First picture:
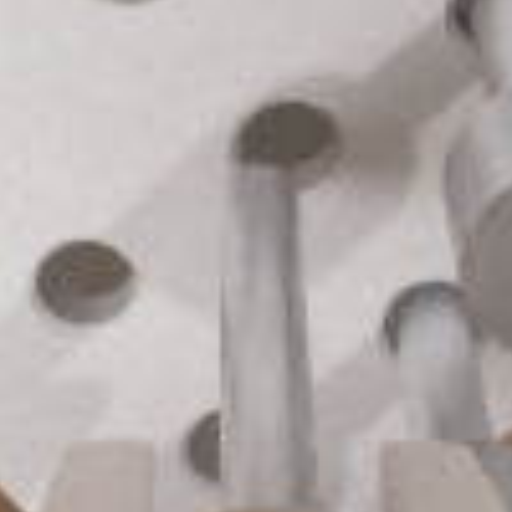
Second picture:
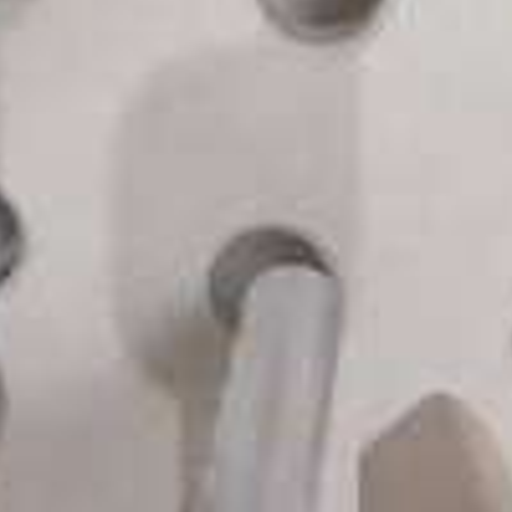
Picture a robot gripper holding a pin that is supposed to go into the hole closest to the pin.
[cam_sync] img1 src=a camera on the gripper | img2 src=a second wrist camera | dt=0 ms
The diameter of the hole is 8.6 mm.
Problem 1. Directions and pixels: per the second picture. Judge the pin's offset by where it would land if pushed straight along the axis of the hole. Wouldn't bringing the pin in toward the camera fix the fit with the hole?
No
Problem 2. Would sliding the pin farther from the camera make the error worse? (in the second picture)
No
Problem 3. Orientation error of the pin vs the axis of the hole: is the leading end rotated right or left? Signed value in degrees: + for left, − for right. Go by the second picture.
-0.6
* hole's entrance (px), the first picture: [289, 152]
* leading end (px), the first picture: [259, 199]
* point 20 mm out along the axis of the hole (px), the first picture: [300, 276]
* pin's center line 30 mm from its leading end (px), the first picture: [267, 414]
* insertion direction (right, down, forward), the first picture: [0.00, -0.59, 0.81]
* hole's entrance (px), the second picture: [268, 292]
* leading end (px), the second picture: [293, 311]
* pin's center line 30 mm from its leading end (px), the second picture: [260, 496]
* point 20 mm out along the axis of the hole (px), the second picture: [247, 406]
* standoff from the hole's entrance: 8.3 mm
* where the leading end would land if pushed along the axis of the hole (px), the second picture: [299, 268]
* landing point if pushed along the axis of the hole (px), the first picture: [256, 150]
